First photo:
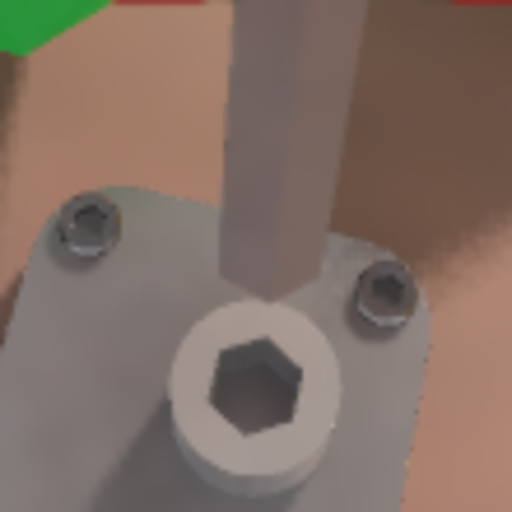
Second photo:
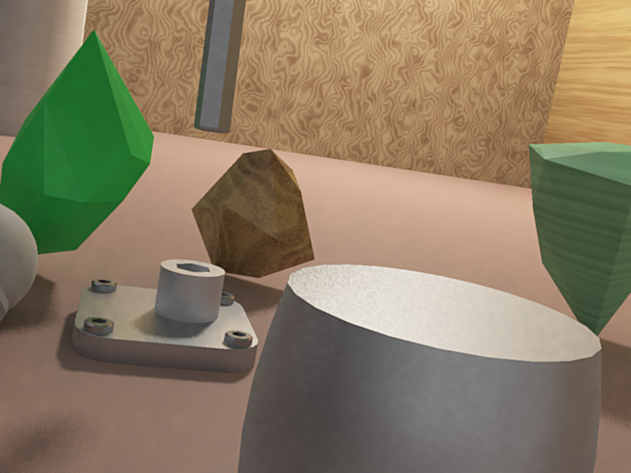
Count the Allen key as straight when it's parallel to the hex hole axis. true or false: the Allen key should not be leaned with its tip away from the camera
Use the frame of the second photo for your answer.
false

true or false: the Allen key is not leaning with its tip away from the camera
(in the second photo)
true

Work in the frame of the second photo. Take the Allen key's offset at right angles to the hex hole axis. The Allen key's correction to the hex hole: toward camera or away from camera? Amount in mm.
Toward camera, 2.9 mm.
